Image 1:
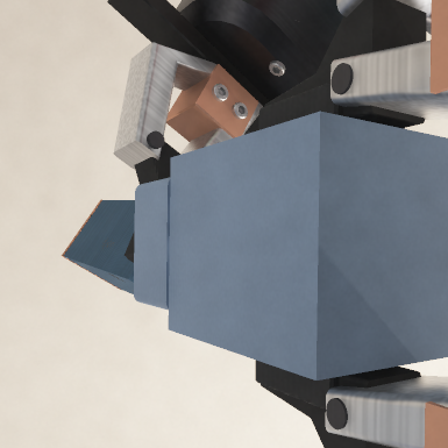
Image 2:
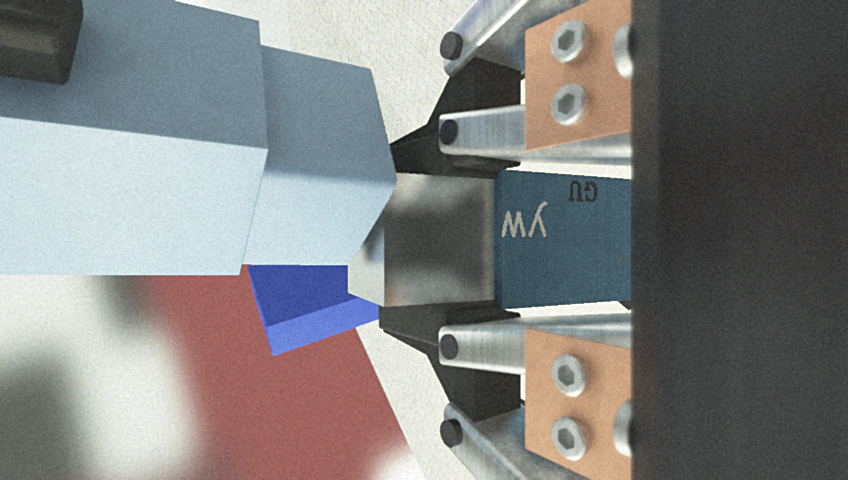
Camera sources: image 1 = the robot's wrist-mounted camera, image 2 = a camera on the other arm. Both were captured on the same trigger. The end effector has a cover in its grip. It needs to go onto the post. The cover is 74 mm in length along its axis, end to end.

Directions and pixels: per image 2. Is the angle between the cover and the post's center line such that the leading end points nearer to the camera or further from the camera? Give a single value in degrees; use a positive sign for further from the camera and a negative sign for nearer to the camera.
2.6

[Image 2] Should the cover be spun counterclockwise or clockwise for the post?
Clockwise

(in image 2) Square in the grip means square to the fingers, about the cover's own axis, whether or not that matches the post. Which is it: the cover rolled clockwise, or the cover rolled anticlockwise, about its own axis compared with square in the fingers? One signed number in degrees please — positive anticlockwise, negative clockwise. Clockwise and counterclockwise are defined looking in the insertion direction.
0.0

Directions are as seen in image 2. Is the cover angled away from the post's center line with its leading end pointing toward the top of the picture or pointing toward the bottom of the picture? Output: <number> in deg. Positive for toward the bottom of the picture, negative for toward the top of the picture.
2.2

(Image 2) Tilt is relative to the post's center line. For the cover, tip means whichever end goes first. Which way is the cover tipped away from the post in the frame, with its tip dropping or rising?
dropping

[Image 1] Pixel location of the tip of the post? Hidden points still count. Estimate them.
x=227, y=271

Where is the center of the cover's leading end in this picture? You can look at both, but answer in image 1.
x=190, y=244

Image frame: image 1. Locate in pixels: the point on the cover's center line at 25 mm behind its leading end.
x=236, y=244

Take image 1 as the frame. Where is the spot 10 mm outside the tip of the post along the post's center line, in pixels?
x=245, y=275

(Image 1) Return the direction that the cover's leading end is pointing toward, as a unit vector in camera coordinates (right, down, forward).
[-0.61, -0.01, 0.79]

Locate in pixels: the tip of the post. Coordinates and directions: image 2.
x=364, y=239

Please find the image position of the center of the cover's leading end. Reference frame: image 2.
x=359, y=170

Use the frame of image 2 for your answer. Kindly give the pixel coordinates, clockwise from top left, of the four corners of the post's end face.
x=348, y=186, x=384, y=172, x=384, y=306, x=348, y=292

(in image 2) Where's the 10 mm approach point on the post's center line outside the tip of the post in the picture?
x=314, y=239

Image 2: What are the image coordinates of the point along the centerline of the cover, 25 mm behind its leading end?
x=225, y=156

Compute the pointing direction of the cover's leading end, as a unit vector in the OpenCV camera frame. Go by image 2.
[0.89, 0.04, 0.46]

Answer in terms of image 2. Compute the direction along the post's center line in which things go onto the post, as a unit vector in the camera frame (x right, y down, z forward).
[0.91, 0.00, 0.42]

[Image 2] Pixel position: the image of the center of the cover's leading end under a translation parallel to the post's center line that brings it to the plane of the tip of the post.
x=364, y=171

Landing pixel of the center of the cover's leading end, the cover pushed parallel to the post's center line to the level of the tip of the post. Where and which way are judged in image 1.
x=188, y=243

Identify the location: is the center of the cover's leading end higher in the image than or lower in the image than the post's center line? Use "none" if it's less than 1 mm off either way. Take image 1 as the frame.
higher

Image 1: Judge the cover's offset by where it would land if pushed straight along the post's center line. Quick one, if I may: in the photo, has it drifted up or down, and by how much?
Up, 5.3 mm
